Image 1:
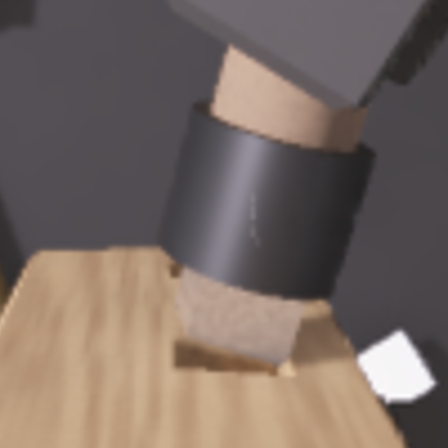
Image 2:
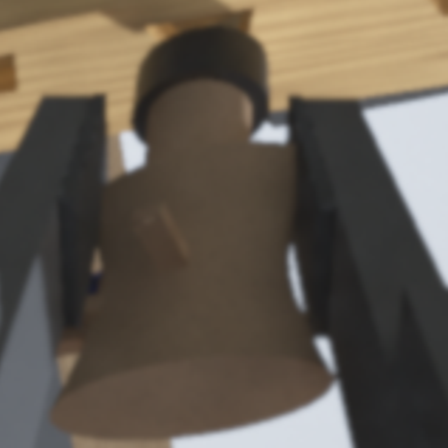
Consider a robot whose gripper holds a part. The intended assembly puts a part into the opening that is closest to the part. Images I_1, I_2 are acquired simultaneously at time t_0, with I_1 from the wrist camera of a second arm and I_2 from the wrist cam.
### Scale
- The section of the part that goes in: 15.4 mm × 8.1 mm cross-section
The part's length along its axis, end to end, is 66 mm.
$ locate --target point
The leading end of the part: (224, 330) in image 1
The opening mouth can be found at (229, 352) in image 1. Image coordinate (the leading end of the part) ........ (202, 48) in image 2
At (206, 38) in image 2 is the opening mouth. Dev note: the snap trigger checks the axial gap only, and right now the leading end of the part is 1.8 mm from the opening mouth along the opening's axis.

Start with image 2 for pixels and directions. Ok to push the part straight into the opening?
No. Swing the part's rear end 15.9 degrees farther from the camera, pivoting on its leading end. Roll it 6.4 degrees clockwise, as seen from its rear end. Then slide it straight in.
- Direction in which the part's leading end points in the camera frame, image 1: [-0.22, 0.92, 0.34]
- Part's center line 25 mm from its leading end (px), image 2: (197, 146)
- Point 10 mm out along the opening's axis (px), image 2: (205, 86)
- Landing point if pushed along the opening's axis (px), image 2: (202, 40)
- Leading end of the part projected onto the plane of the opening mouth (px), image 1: (224, 350)
